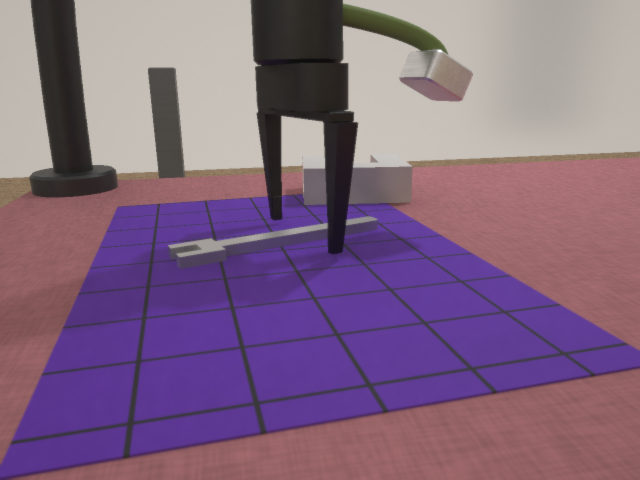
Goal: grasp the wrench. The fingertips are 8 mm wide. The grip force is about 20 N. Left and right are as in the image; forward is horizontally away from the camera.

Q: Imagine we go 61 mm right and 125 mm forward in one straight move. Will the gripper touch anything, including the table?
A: Yes
